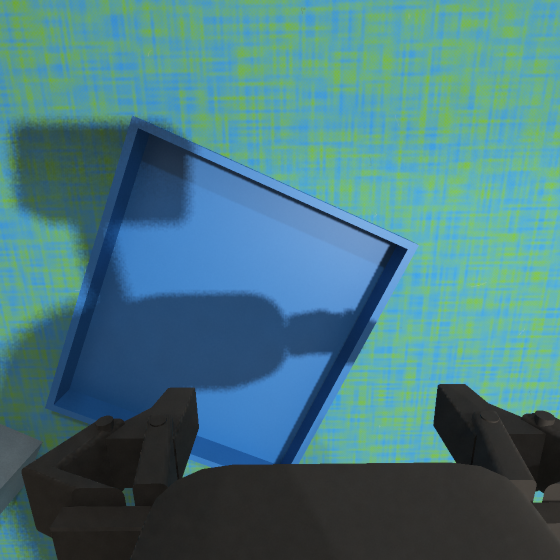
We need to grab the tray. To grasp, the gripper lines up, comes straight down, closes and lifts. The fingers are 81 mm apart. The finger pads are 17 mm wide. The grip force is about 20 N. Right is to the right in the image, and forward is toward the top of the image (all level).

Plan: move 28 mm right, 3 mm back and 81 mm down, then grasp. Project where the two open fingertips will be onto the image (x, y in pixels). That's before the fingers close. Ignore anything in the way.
(280, 324) and (426, 322)

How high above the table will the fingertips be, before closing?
10 mm

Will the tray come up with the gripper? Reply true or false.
true
